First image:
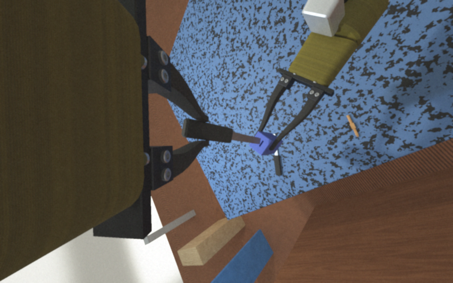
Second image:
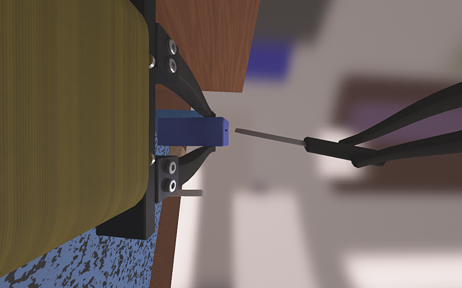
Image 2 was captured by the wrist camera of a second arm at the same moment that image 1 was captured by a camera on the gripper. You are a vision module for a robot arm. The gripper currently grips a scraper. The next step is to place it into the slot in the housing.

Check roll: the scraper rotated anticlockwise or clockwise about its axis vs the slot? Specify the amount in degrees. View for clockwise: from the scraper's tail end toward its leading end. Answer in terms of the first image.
Unclear from this view: somewhere between 6 deg anticlockwise and 44 deg anticlockwise. I'd look again from closer, or from another side.
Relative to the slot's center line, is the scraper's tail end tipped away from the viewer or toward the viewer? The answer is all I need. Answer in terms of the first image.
away
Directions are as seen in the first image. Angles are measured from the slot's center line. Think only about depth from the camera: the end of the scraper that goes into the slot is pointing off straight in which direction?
Toward the camera
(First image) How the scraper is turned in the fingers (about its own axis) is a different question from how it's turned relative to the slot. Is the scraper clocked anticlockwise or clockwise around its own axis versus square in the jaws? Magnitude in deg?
Hard to tell from this view: somewhere between 26 deg clockwise and 13 deg anticlockwise. I'd look again from closer, or from another side.
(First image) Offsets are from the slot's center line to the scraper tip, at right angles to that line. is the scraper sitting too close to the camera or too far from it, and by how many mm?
too close to the camera, 2.5 mm
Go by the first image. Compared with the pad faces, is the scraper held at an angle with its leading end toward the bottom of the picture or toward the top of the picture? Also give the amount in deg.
down, 7 deg
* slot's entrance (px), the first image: (261, 143)
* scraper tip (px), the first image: (260, 141)
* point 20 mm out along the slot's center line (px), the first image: (256, 143)
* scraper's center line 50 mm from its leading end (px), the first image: (241, 137)
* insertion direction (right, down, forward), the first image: [0.58, 0.01, 0.82]
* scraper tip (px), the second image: (235, 129)
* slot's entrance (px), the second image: (226, 130)
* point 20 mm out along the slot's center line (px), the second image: (243, 129)
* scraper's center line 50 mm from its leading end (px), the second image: (281, 139)
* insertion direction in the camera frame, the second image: [-0.99, -0.01, 0.16]
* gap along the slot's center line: 11.2 mm
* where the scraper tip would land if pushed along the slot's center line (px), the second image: (225, 129)
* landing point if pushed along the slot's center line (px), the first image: (262, 141)
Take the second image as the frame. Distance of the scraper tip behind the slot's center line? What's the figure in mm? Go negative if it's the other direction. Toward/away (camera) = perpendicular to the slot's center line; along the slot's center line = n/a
-4.9
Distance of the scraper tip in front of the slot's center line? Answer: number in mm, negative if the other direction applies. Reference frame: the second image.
+4.9
